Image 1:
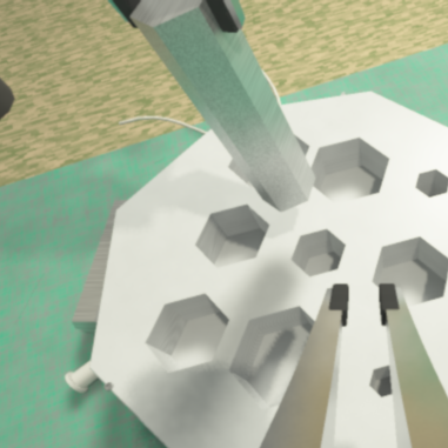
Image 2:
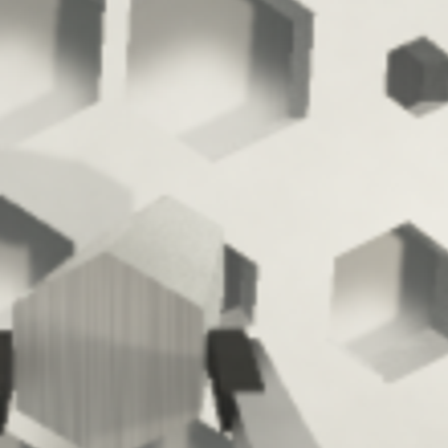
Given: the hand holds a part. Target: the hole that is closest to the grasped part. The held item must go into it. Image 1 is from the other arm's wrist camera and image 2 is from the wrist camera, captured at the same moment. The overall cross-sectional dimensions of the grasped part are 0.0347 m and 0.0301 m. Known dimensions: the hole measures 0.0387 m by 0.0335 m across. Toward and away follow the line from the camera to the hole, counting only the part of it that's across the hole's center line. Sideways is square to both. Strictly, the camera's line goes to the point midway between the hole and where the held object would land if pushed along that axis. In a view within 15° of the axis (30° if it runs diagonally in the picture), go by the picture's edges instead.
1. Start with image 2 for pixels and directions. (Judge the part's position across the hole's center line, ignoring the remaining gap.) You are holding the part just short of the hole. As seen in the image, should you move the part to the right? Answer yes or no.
Yes
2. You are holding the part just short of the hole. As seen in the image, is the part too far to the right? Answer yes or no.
No
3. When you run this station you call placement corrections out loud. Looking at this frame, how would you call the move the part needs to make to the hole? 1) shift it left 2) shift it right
2
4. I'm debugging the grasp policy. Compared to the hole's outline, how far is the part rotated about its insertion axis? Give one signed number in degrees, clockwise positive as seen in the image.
-4°
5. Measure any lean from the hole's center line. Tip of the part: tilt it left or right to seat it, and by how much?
Left by 9°
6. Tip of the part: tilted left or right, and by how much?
Right by 9°
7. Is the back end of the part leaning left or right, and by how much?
Left, 9°
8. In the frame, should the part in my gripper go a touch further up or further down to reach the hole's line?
down
